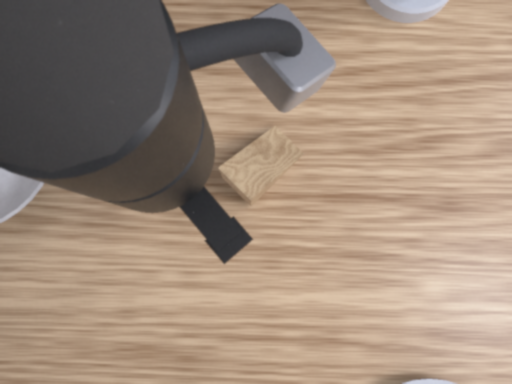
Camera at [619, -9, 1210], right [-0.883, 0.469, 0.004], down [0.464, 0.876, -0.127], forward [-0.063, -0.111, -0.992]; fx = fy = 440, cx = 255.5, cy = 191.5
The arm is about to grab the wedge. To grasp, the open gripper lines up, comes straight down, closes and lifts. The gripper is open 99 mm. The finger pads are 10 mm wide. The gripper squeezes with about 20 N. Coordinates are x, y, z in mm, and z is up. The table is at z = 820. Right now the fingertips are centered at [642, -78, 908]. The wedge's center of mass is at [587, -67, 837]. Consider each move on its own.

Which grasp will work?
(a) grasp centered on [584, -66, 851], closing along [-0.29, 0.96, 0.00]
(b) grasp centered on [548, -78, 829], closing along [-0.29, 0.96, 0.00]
(a)

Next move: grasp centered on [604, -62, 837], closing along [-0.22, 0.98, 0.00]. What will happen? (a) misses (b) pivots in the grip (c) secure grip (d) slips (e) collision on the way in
c

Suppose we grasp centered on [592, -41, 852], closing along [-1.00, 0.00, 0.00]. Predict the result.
A finger catches its edge, and pushes it aside.

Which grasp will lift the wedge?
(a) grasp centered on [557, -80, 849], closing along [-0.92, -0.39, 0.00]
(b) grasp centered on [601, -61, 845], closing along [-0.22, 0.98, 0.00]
(b)

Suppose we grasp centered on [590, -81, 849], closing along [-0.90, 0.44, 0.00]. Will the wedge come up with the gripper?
No

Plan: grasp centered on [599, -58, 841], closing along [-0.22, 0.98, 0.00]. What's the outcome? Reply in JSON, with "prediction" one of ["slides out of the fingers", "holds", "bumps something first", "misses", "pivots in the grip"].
{"prediction": "holds"}

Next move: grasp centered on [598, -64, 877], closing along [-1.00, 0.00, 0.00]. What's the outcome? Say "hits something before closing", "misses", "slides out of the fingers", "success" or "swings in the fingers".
misses

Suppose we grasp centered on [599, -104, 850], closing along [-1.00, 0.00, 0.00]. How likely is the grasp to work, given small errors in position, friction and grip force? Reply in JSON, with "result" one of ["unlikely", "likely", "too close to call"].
{"result": "unlikely"}
